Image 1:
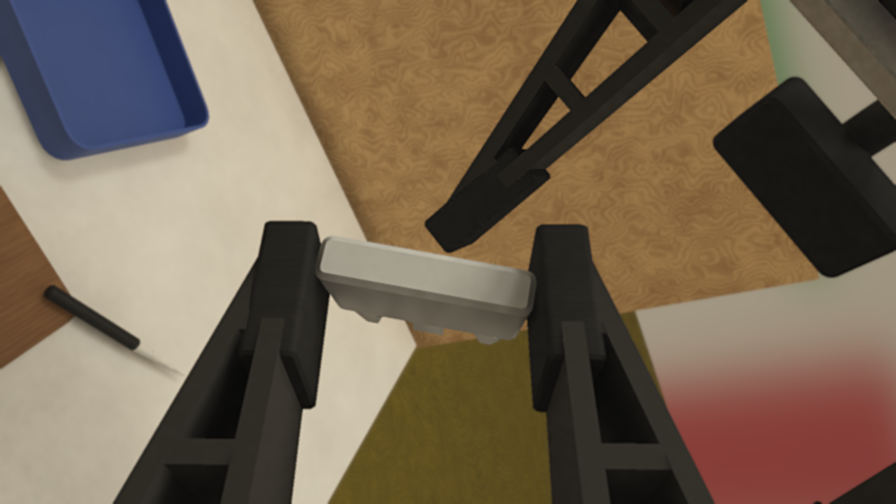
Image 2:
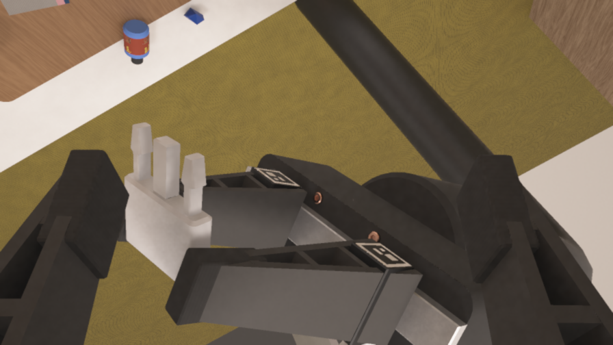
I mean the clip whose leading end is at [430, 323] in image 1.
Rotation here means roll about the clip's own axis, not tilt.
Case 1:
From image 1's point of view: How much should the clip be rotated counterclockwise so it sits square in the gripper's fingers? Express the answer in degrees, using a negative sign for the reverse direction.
9.9
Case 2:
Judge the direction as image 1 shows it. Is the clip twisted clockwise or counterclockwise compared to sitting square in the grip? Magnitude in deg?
9.9° clockwise
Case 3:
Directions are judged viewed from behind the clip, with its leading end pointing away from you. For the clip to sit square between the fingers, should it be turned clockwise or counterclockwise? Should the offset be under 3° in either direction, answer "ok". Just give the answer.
counterclockwise
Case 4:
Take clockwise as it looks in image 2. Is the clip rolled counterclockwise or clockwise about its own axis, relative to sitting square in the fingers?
counterclockwise
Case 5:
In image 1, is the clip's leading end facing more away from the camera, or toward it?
away
